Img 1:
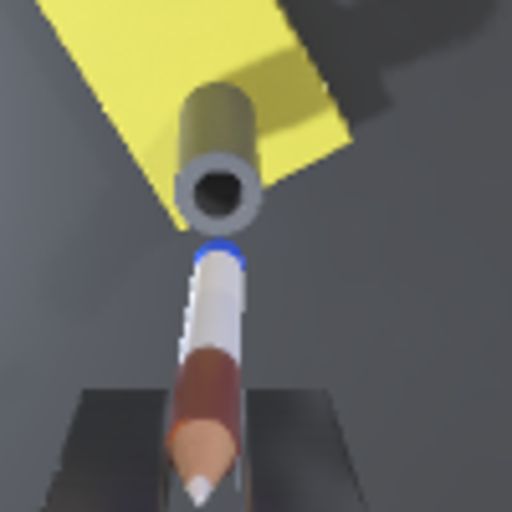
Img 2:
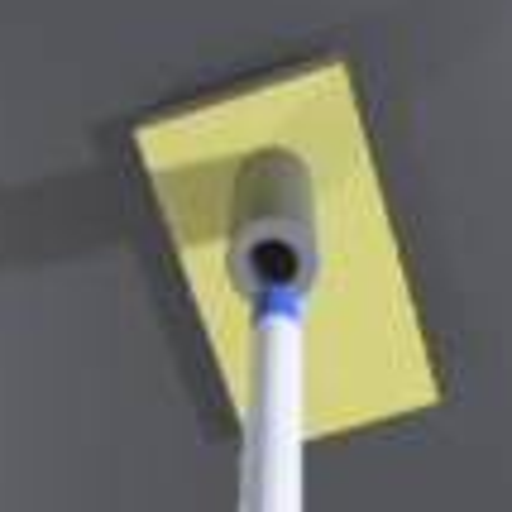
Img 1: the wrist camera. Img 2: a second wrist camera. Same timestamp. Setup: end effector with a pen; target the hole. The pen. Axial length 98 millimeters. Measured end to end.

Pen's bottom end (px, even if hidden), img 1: (219, 260)
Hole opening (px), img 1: (218, 194)
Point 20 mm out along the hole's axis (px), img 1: (219, 238)
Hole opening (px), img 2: (272, 264)
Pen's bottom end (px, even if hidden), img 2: (275, 302)
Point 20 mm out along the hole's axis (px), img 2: (271, 308)
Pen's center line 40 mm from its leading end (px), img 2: (271, 468)
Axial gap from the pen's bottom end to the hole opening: 23.6 mm
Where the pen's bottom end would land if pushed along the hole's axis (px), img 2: (275, 251)
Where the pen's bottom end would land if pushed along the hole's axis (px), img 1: (218, 207)
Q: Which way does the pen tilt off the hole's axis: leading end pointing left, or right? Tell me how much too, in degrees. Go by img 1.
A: Right, 1 degree
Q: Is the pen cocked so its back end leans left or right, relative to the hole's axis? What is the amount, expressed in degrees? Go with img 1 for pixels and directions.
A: Left, 1 degree
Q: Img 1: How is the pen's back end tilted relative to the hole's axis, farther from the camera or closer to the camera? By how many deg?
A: Closer, 10 degrees
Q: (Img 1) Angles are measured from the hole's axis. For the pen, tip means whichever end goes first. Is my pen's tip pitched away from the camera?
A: Yes.
